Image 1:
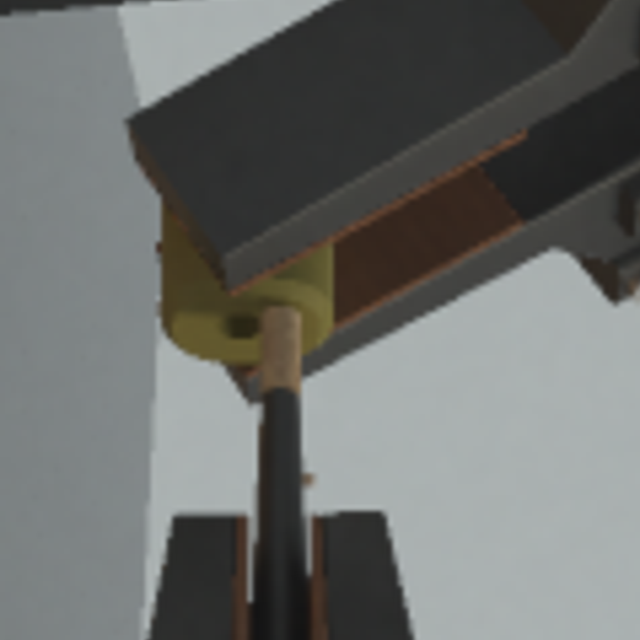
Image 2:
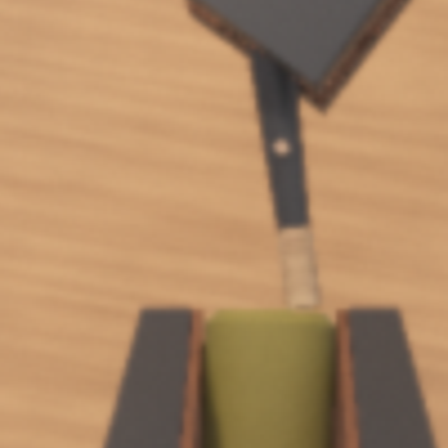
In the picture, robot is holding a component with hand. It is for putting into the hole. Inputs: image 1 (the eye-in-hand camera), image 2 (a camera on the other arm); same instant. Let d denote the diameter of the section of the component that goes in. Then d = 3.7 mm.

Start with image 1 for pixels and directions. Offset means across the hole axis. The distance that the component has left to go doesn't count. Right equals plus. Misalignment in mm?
3.7 mm

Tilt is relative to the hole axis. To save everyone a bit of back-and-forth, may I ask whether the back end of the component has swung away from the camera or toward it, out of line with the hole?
Away

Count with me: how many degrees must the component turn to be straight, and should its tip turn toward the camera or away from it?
10 degrees, away from the camera.

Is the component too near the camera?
Yes

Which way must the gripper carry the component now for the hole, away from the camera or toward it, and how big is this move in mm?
Away from the camera, 2.8 mm.
